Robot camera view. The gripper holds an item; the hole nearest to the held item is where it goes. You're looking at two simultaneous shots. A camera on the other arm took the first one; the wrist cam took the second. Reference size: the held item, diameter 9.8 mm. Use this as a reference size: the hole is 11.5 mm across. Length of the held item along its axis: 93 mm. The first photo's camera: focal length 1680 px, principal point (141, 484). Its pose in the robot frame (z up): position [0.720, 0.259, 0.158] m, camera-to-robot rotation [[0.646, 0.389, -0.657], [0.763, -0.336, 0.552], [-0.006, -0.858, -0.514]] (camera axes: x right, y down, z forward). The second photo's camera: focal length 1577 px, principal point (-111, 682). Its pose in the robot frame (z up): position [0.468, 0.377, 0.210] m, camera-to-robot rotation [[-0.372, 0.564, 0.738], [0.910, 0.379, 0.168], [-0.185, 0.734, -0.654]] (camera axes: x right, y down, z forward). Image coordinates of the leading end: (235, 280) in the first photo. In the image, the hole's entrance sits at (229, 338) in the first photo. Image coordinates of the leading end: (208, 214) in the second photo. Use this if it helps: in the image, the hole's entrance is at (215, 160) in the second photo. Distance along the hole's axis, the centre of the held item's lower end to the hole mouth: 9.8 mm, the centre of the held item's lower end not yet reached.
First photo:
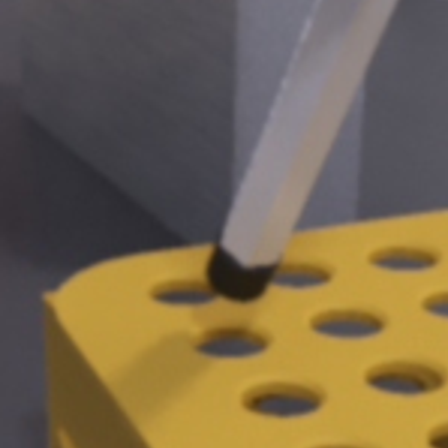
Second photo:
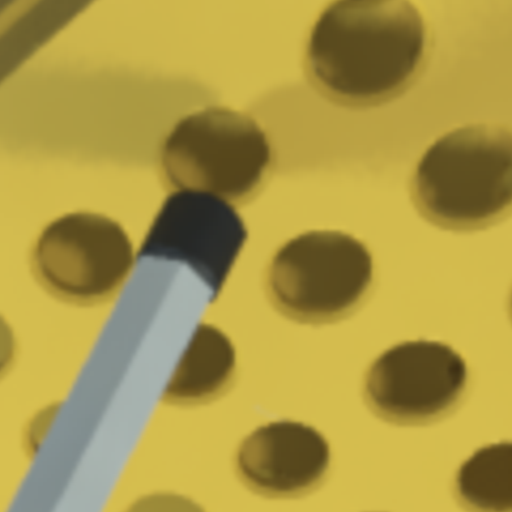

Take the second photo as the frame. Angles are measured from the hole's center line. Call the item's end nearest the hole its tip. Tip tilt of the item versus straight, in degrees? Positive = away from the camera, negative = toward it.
-24°

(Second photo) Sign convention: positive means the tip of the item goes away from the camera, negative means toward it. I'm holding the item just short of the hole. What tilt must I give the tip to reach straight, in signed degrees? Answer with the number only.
24

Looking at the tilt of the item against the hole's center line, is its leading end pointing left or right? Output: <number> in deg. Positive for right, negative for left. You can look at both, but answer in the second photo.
+19

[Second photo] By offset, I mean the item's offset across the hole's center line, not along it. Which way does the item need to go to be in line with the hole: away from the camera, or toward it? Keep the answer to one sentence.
It needs to go toward the camera.

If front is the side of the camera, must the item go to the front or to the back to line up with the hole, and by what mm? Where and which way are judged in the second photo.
To the front, 0.8 mm.

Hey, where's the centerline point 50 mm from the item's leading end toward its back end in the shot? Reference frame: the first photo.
(340, 35)

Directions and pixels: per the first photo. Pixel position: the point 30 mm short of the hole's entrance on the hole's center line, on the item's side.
(233, 148)

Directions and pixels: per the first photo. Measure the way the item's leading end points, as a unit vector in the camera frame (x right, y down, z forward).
[-0.21, 0.51, 0.84]

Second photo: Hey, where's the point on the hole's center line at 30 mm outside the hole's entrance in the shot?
(200, 317)

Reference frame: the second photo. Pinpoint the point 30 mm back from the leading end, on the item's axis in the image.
(88, 444)

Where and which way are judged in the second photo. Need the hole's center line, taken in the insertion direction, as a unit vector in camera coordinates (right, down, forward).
[0.18, -0.73, 0.65]

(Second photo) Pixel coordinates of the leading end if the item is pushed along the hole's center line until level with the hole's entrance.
(212, 167)

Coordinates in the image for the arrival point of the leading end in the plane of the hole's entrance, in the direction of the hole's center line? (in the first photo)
(233, 339)

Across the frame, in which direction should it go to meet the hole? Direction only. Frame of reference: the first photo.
left

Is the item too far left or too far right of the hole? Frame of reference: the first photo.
right
